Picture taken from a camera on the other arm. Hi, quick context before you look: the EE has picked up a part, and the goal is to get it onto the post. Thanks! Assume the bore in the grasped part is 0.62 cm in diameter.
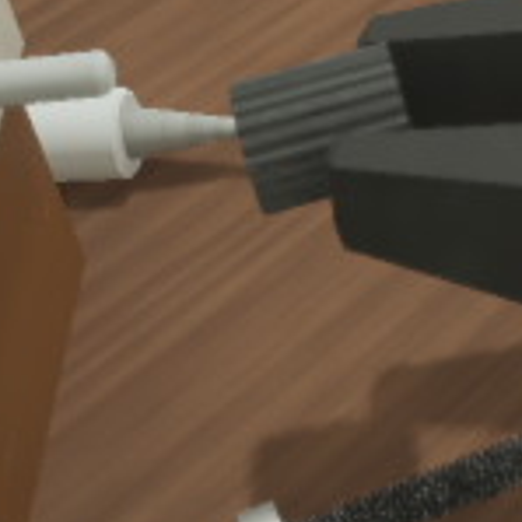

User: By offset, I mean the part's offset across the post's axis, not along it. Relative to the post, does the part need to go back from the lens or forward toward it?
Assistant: Forward toward the lens, 26.0 mm.

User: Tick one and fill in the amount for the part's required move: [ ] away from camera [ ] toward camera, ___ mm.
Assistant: Toward camera, 26.0 mm

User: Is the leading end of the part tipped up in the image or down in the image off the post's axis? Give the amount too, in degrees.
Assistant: down, 9°

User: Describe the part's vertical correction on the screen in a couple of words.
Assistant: Move it up

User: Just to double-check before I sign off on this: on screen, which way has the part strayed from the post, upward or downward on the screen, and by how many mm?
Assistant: Downward, 12.4 mm

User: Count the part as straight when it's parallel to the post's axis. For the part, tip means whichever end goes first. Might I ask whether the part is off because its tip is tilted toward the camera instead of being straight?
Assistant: Yes
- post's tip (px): (111, 72)
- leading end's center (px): (247, 149)
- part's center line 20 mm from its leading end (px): (380, 114)
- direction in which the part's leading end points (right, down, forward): [-0.97, 0.26, -0.02]
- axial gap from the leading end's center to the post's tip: 11.6 mm
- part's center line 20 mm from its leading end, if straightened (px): (383, 135)
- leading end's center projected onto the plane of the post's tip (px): (169, 158)
